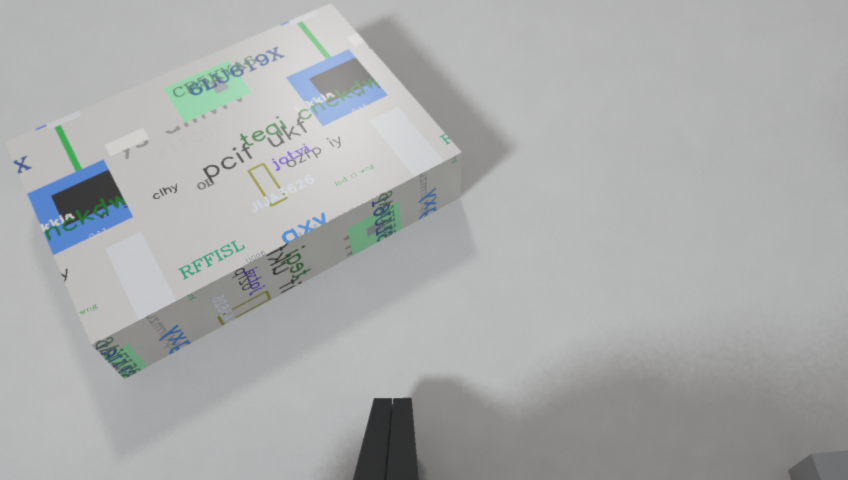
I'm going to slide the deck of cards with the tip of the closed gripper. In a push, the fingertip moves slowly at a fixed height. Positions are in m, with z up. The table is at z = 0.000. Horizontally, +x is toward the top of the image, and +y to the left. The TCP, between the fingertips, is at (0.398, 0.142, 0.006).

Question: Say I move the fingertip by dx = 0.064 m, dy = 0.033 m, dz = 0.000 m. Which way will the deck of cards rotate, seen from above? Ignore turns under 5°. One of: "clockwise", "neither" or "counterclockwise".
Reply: counterclockwise
